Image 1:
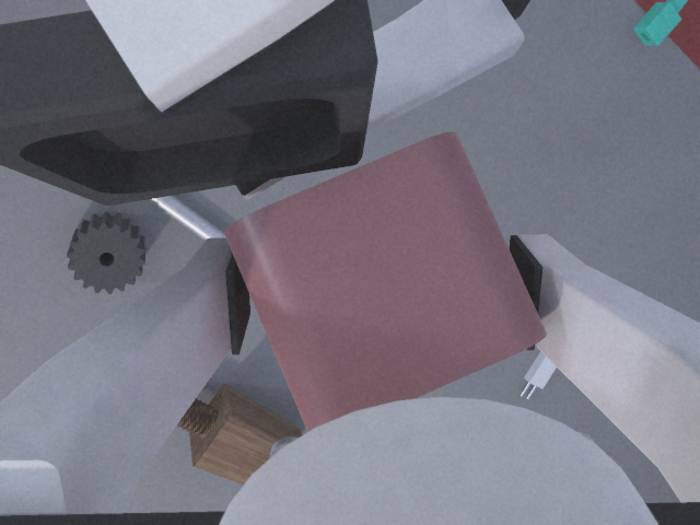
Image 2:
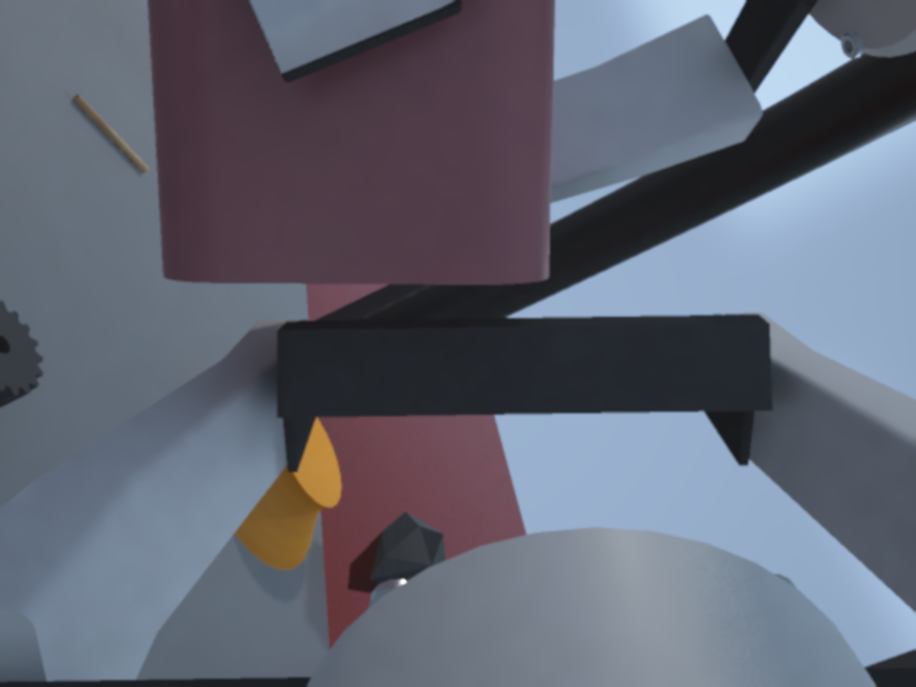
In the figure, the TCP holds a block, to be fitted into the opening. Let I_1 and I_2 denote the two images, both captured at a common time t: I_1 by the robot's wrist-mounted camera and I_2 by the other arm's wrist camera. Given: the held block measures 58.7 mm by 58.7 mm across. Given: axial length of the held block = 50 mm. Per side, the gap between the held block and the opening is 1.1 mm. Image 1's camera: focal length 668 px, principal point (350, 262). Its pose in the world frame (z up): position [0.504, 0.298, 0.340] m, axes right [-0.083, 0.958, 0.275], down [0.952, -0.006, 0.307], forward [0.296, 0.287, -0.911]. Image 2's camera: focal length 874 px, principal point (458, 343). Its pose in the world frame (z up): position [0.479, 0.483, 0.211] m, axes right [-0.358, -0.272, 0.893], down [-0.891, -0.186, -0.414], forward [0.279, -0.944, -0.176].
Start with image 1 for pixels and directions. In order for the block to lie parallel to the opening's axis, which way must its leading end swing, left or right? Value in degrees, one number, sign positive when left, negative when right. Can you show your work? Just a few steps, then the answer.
Leading end at (341, 197)
50 mm back along its center line: (418, 375)
If it were straight, that would be at (373, 388)
The difference has a component of 45.7 px right
At about 3.89 px/mm, that's 45.7 / 3.89 = 11.7 mm
Its tail end leans asin(11.7 / 50) = 14° that way, so its leading end points left
Final answer: -14
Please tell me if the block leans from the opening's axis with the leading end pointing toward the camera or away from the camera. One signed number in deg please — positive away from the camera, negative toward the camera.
+2
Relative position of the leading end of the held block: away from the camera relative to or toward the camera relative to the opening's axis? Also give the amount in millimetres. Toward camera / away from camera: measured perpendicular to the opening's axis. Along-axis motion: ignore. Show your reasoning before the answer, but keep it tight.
Image 1: leading end at (341, 197), opening at (203, 155)
Image 2: leading end at (369, 264), opening at (513, 331)
Let g be the gap along the axis, d the offset away from image 1's camera, and s the offset to the right in image 1
s ≈ 30.6 mm
In image 1 it looks 15.1 mm out along the axis: 0.97 g + 0.23 d - 0.02 s = 15.1
In image 2 it looks -24.8 mm across the axis (right is positive): -1.0 d = -24.8
Solving: g = 10.3 mm, d = 24.8 mm
Final answer: away, 24.8 mm
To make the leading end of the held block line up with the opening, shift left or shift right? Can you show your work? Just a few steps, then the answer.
Leading end at (341, 197), opening at (203, 155)
Gap along the axis ≈ 10.3 mm
Pushed straight in, it lands at (334, 158)
Its miss has a component of 128.0 px right
Scale that way ≈ 4.19 px/mm
Offset = 128.0 / 4.19 = 30.5 mm
Final answer: left
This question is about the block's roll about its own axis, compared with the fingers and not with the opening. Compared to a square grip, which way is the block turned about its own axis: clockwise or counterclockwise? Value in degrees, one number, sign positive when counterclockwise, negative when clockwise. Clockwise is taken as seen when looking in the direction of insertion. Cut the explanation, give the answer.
0
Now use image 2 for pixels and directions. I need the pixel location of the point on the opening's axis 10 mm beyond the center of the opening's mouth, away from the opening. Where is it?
(512, 283)
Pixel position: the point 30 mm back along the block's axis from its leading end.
(367, 85)
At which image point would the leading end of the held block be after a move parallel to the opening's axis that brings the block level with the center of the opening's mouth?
(370, 322)
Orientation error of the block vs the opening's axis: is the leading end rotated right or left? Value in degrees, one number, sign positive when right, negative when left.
-1
